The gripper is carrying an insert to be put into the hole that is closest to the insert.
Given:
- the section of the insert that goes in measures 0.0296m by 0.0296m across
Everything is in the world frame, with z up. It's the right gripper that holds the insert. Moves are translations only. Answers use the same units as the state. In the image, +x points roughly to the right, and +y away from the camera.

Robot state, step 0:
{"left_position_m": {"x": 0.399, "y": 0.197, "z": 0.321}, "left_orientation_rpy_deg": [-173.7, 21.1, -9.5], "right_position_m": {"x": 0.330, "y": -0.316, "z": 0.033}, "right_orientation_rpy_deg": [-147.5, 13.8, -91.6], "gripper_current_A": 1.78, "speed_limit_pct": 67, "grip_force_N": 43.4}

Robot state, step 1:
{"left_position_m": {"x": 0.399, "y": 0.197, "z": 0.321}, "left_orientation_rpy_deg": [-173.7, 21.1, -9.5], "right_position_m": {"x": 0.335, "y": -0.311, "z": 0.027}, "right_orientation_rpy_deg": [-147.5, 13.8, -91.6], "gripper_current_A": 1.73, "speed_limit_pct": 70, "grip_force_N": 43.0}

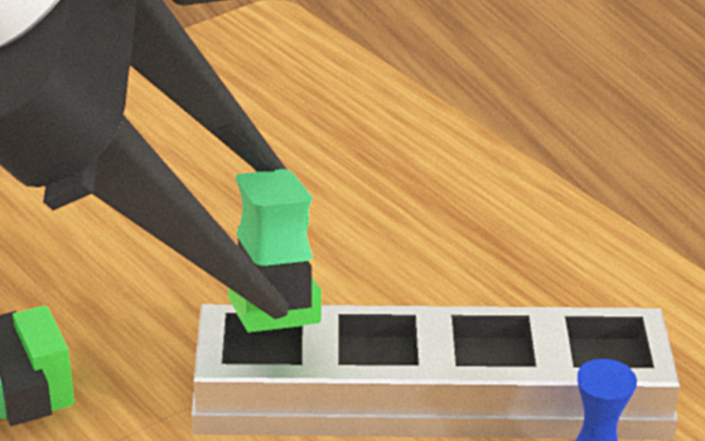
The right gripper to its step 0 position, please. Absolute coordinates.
{"x": 0.330, "y": -0.316, "z": 0.033}
